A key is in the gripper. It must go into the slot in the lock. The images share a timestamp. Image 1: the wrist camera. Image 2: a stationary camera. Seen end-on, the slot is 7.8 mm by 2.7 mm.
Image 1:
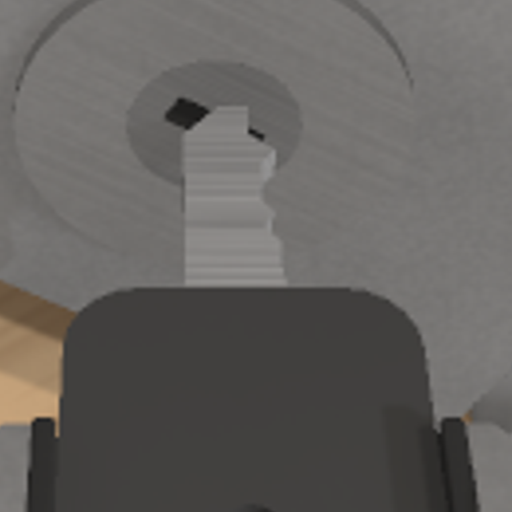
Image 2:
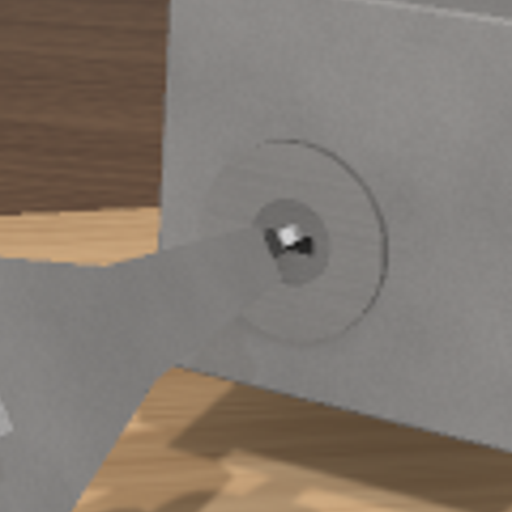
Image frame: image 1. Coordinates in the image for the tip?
(232, 118)
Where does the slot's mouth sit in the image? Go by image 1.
(214, 127)
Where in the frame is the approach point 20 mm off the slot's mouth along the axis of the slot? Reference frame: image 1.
(221, 333)
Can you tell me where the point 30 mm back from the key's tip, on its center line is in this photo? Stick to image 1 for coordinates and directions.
(246, 448)
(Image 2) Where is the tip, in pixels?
(293, 233)
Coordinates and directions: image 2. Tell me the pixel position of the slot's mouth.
(290, 242)
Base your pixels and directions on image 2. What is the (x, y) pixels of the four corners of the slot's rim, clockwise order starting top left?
(267, 228), (313, 238), (312, 255), (266, 245)
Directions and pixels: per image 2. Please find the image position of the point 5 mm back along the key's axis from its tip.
(276, 241)
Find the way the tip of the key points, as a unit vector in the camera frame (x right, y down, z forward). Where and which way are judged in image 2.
[0.66, -0.29, 0.69]
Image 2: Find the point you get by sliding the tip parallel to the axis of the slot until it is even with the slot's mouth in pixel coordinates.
(294, 232)
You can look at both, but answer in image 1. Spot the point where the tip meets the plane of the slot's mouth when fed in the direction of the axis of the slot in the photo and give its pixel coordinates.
(232, 116)
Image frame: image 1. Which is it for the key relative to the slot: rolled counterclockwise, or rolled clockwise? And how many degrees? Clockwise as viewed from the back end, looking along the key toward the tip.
counterclockwise, 32°
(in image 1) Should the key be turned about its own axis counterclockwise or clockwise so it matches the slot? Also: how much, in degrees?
clockwise, 32°
